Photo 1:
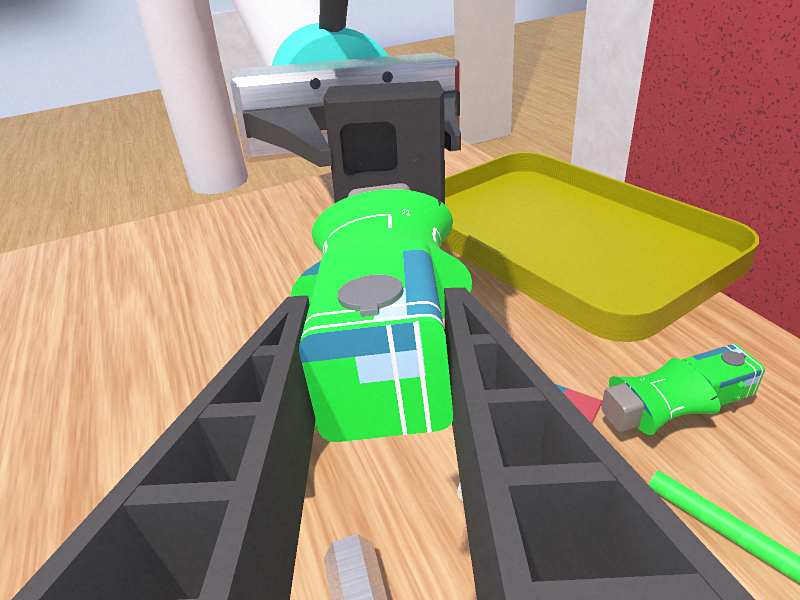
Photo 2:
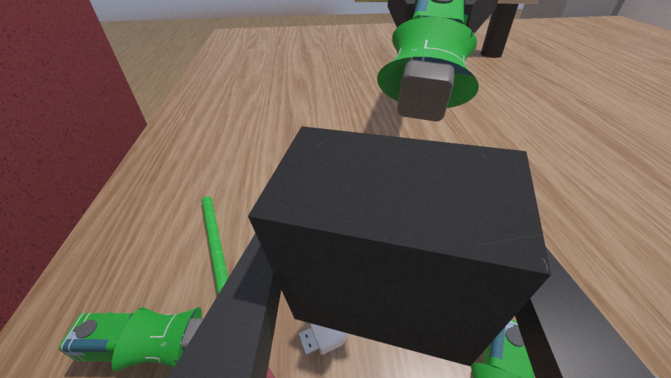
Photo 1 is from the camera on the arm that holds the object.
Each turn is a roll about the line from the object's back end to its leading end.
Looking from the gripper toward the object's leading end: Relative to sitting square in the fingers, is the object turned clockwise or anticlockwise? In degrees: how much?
anticlockwise, 4.1 deg
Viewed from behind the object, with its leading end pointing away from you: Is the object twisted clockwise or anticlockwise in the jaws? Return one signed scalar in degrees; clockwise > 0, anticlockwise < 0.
-4.1
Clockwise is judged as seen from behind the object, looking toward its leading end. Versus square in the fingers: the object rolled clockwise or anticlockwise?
anticlockwise
